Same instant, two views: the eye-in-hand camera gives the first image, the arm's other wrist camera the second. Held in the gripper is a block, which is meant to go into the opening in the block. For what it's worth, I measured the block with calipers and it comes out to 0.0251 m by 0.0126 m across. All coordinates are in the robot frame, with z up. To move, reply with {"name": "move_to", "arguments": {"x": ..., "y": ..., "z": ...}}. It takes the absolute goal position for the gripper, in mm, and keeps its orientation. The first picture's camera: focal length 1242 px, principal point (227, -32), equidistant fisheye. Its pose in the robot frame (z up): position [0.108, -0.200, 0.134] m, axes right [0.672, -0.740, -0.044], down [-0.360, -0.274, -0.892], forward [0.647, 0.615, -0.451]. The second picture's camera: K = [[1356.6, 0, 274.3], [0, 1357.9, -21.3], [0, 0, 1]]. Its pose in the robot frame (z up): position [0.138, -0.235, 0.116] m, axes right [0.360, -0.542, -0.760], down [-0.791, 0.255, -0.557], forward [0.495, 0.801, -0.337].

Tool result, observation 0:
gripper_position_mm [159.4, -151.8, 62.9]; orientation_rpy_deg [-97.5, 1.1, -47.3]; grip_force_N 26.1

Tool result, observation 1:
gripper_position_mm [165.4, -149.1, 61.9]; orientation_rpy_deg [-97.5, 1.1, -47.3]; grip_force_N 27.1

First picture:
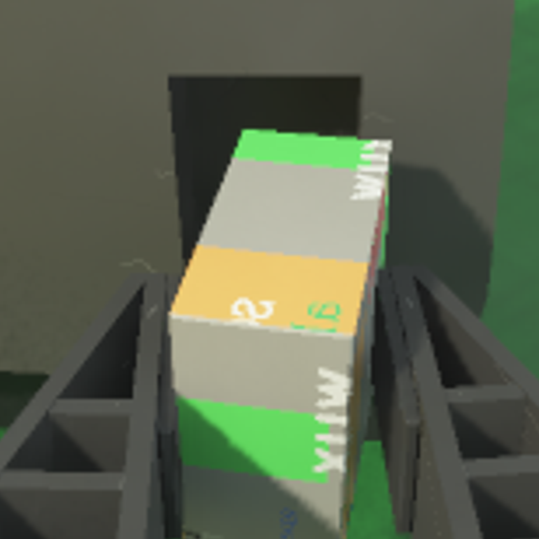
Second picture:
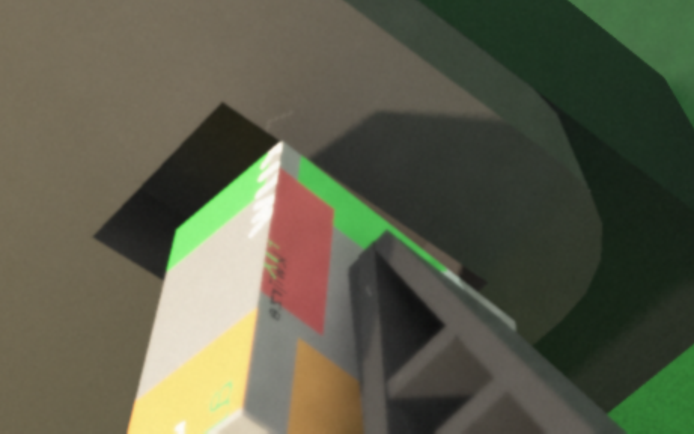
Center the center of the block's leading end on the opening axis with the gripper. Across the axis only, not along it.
{"name": "move_to", "arguments": {"x": 162.8, "y": -145.8, "z": 63.5}}
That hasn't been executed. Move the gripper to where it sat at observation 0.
{"name": "move_to", "arguments": {"x": 159.4, "y": -151.8, "z": 62.9}}
